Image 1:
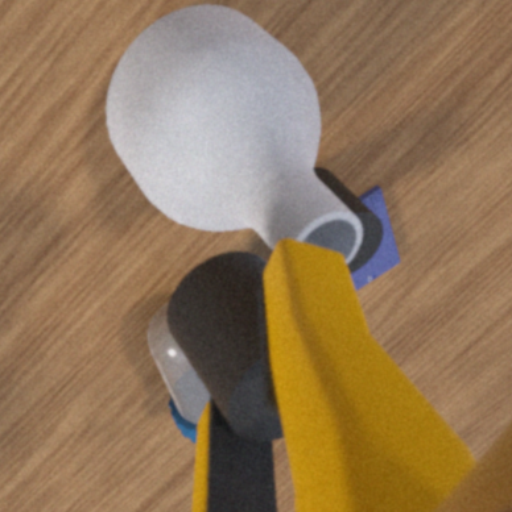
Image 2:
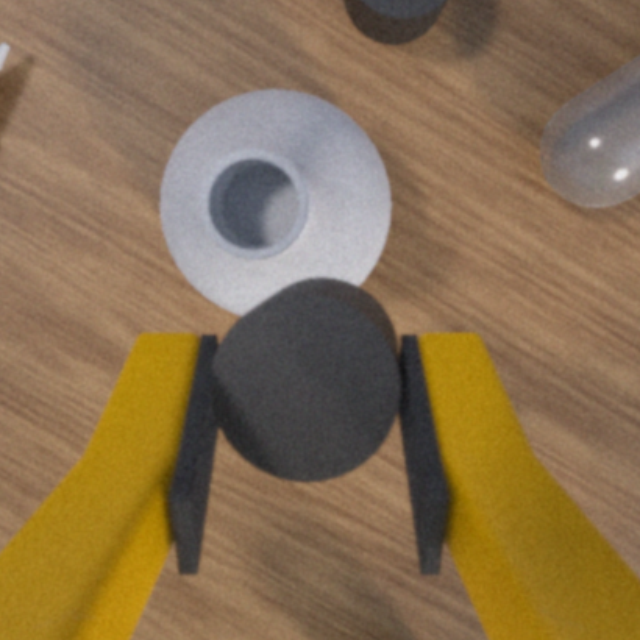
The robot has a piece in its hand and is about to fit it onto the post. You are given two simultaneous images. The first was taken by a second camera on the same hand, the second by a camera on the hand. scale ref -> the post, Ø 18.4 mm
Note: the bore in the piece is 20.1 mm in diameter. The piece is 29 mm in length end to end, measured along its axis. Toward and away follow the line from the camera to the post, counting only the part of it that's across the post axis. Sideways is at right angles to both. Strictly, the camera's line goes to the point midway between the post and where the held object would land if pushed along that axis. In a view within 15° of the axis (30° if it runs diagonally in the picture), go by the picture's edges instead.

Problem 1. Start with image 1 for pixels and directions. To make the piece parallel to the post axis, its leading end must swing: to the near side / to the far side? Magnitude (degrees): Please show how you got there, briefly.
If it were straight, the piece would be seen about 47° from end-on
It's seen about 44° from end-on
Its tail end leans 47 - 44 = 3° to the near side, so its leading end points to the far side
=> Near side, 3 deg
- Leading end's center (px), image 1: (221, 302)
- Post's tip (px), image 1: (326, 249)
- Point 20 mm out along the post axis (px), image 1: (377, 305)
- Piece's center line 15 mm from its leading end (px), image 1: (255, 345)
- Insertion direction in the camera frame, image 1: [-0.39, -0.66, 0.64]
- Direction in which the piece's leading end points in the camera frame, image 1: [-0.41, -0.61, 0.68]
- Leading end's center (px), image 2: (322, 352)
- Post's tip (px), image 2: (253, 204)
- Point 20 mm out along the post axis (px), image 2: (240, 203)
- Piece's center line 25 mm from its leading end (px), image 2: (306, 383)
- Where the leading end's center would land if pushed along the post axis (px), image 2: (322, 349)
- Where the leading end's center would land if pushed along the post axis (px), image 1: (214, 292)
